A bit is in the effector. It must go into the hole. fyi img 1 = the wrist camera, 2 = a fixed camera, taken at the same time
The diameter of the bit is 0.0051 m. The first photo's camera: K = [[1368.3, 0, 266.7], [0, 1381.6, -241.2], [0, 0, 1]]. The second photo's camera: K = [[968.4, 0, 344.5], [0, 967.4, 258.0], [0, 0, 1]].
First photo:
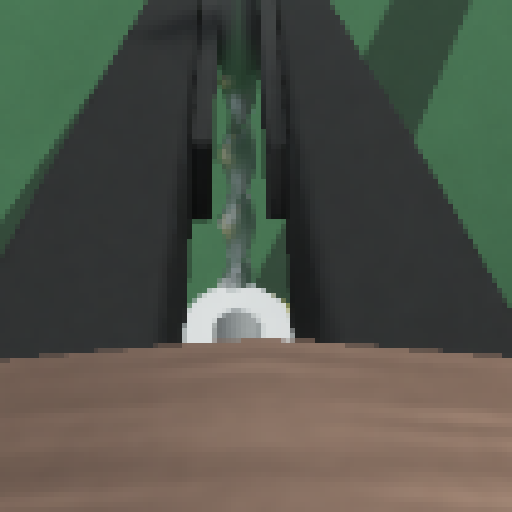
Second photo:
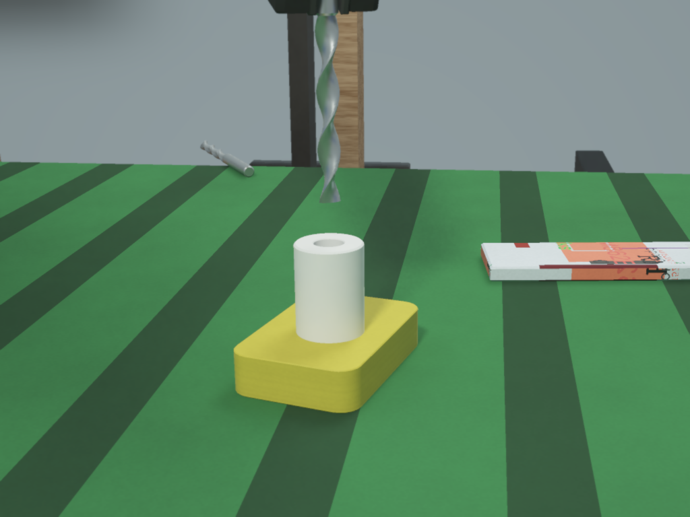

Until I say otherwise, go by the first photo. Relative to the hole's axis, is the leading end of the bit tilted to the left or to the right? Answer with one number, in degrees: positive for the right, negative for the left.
0
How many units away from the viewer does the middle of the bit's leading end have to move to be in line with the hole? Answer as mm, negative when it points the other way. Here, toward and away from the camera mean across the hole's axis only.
-1
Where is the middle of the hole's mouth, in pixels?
x=237, y=331
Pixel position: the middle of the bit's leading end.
x=235, y=282
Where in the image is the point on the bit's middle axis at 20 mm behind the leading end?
x=236, y=181
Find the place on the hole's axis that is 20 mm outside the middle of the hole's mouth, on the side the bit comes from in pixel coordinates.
x=238, y=235
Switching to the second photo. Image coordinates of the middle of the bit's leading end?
x=329, y=201
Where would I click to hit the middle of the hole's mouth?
x=328, y=242
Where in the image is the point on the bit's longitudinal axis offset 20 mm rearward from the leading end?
x=328, y=111
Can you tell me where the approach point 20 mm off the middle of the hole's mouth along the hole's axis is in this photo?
x=327, y=154
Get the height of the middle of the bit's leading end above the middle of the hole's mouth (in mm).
10
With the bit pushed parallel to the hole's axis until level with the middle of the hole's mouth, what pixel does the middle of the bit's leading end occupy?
x=330, y=243
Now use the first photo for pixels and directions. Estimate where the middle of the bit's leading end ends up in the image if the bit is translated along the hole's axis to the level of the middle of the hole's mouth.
x=235, y=327
